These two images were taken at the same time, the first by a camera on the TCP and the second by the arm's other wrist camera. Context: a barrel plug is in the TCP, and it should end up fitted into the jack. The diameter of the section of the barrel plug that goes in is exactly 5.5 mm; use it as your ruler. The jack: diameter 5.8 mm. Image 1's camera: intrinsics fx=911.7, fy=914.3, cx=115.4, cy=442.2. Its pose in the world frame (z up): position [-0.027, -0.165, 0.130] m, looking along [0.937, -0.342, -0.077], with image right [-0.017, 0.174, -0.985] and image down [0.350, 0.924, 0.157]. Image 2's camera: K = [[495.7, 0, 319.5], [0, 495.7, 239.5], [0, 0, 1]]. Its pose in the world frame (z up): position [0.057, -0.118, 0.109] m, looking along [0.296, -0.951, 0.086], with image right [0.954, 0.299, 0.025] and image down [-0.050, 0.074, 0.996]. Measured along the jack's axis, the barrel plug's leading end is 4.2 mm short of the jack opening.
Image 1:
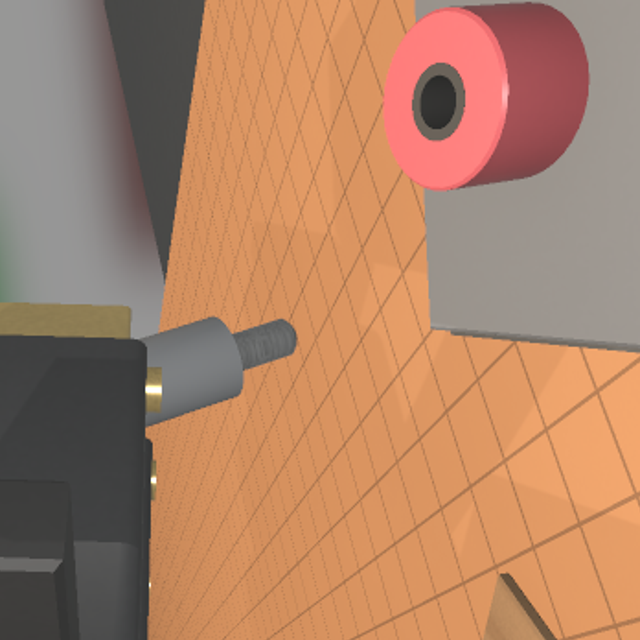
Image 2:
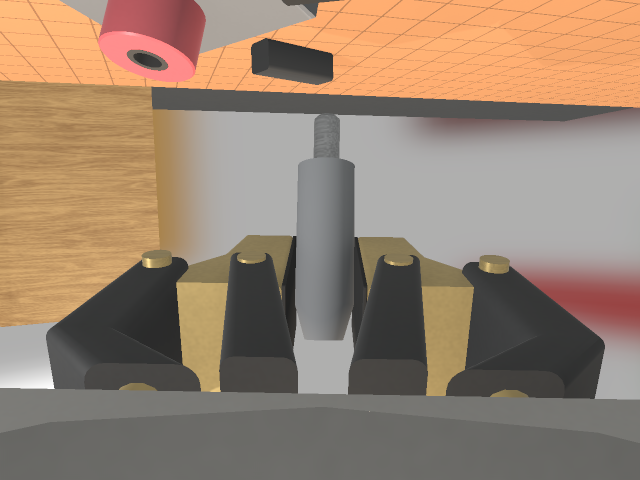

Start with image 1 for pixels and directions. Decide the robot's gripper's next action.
Tilt the barrel plug's rear end 6° toward the top of the picture and 5° to the near side, pivoting on its leading end. Shift the barrel plug 25.5 mm toward the top of the picture and 29.1 mm to the near side. Then guide it straight in.
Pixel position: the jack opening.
(438, 102)
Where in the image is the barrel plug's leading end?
(290, 335)
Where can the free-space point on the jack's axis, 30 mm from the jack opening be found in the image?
(205, 127)
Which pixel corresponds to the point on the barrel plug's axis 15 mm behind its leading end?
(197, 365)
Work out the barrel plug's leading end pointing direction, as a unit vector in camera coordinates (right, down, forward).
[0.92, -0.31, 0.25]
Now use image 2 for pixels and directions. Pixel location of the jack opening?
(147, 60)
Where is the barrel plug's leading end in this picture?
(327, 116)
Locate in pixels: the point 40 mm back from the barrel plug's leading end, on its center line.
(324, 305)
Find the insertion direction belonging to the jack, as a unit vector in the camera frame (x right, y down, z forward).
[0.16, -0.98, 0.15]
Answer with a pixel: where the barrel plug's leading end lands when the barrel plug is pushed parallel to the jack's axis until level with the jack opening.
(330, 98)
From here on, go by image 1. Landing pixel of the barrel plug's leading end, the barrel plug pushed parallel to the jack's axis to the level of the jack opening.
(314, 330)
